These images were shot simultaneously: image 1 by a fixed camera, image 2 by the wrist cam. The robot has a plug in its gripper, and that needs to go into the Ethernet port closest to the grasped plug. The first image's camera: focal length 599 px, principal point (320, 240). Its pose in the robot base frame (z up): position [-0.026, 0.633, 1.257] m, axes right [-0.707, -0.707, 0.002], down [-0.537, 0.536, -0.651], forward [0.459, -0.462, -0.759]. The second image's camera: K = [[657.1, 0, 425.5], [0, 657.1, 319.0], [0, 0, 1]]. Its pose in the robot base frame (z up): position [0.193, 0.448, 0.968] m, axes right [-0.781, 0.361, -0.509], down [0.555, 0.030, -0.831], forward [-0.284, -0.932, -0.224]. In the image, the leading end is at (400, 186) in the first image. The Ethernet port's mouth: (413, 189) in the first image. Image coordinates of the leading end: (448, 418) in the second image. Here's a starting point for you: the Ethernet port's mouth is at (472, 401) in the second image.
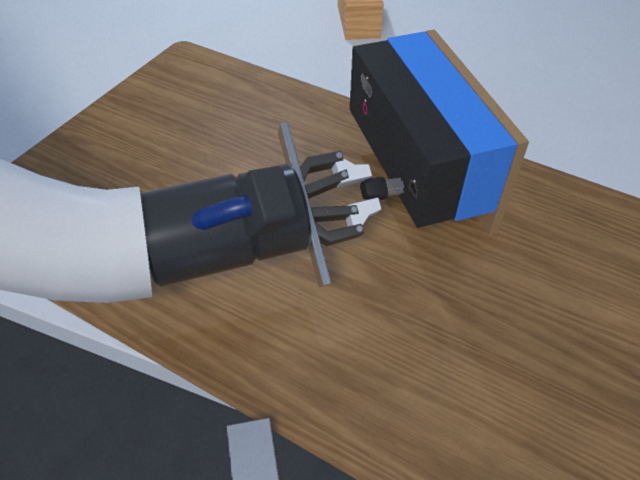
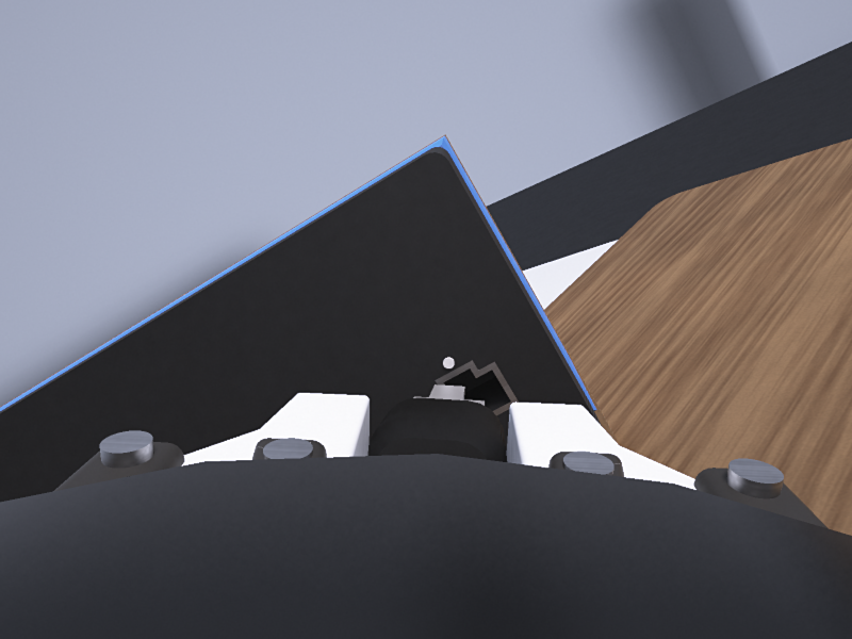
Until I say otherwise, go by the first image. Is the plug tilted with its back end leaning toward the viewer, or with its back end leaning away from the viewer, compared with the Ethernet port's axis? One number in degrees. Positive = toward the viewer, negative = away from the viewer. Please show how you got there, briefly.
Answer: If it were straight, the plug would be seen about 70° from end-on
It's seen about 59° from end-on
Its back end leans 70 - 59 = 11° toward the viewer, so its leading end points away from the viewer
Final answer: 11

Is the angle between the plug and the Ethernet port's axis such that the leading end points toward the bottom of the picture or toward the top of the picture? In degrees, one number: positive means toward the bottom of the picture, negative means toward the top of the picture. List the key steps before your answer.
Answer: Leading end at (400, 186)
30 mm back along its center line: (366, 190)
If it were straight, that would be at (364, 194)
The difference has a component of 3.8 px toward the top of the picture
At about 1.3 px/mm, that's 3.8 / 1.3 = 2.9 mm
Its back end leans asin(2.9 / 30) = 6° that way, so its leading end points toward the bottom of the picture
Final answer: 6

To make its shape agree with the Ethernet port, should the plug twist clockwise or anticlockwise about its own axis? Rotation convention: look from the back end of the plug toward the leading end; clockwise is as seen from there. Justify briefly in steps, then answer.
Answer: Across its leading end, its midline runs from (398, 179) to (401, 193)
Matched to the Ethernet port, that would run from (397, 181) to (403, 191)
So it's rolled about 32° clockwise
Final answer: anticlockwise

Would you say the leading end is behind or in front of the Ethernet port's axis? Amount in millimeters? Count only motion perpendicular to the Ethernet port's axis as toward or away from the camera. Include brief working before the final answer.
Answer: The first image: leading end at (400, 186), Ethernet port at (413, 189)
The second image: leading end at (448, 418), Ethernet port at (472, 401)
Let g be the gap along the axis, d the offset away from the first image's camera, and s the offset downward in the first image
s ≈ -4.5 mm
In the first image it looks 9.4 mm out along the axis: 0.93 g + 0.36 d = 9.4
In the second image it looks 2.5 mm out along the axis: 0.4 g + 0.88 d + 0.27 s = 2.5
Solving: g = 10.3 mm, d = -0.5 mm
Final answer: 0.5 mm in front
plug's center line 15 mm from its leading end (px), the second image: (442, 441)
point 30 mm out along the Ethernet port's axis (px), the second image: (479, 488)
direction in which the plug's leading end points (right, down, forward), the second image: [0.09, -0.07, 0.99]
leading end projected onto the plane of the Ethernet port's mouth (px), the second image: (448, 394)
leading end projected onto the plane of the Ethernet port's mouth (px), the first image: (412, 183)

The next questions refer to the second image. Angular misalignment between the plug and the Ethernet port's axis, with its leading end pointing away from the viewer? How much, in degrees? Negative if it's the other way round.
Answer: 12

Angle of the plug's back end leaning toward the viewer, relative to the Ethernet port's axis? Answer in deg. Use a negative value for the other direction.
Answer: 12

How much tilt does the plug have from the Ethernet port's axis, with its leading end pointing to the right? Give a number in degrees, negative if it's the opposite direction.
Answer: 3

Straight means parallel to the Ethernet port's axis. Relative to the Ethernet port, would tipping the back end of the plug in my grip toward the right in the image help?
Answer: Yes
